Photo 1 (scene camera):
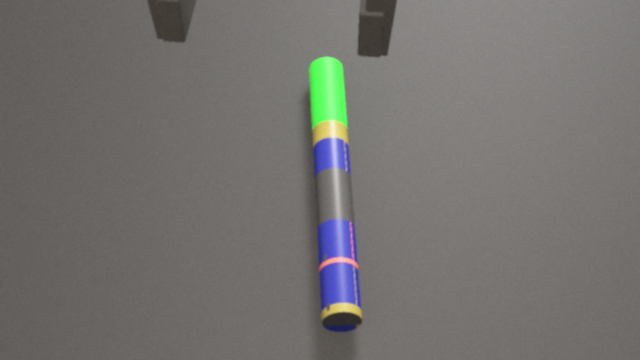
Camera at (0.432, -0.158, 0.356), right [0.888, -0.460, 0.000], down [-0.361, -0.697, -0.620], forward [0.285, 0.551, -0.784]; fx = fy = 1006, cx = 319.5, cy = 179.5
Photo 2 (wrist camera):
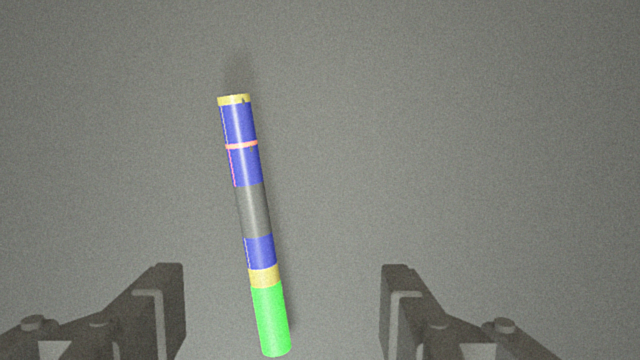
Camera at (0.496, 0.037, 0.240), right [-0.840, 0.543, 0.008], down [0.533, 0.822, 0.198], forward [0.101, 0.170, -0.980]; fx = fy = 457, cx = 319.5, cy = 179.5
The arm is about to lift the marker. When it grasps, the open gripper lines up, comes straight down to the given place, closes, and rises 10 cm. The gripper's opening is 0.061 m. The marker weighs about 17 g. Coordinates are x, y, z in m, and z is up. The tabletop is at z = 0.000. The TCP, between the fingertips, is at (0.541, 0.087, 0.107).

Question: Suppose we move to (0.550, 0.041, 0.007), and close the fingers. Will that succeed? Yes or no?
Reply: Yes
